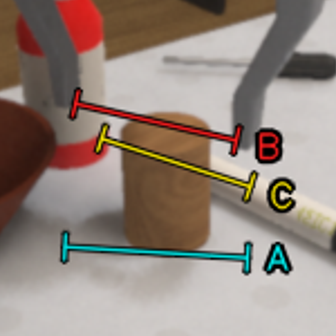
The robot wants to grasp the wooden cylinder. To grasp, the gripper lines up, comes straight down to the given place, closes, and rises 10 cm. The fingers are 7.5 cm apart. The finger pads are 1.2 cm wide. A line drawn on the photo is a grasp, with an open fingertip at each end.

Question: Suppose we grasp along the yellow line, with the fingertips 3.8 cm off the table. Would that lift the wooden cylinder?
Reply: Yes
